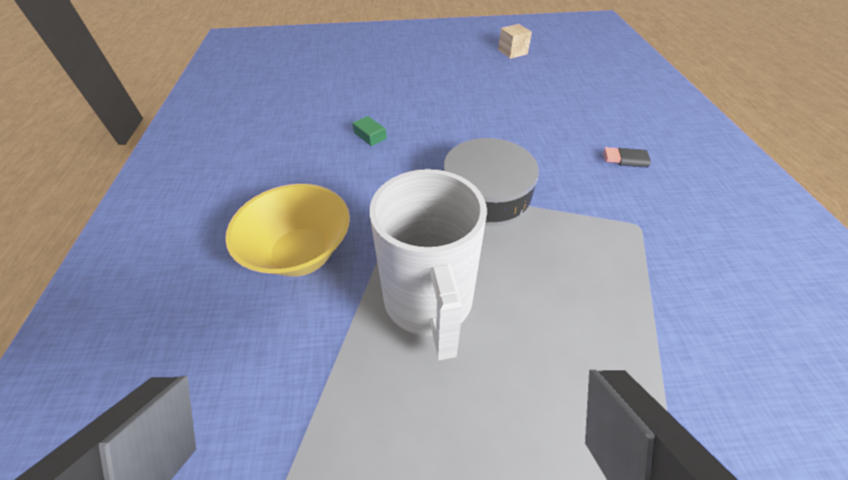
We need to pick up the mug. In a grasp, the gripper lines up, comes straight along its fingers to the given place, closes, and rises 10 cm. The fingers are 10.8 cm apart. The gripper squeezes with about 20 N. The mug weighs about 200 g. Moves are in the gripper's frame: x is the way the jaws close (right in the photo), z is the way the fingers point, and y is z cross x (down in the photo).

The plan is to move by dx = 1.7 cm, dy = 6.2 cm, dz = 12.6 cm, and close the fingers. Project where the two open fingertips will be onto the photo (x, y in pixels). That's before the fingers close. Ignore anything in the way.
[349, 381] and [524, 379]

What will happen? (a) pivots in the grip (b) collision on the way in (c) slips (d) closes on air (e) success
d

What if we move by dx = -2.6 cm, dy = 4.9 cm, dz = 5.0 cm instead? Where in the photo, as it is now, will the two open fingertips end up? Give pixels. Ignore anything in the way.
[212, 447] and [468, 443]

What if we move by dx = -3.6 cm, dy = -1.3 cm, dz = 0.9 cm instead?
[79, 356] and [451, 350]

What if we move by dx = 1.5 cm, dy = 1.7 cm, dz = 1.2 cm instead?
[270, 438] and [615, 432]

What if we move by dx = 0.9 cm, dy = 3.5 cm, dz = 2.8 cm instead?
[275, 453] and [575, 448]
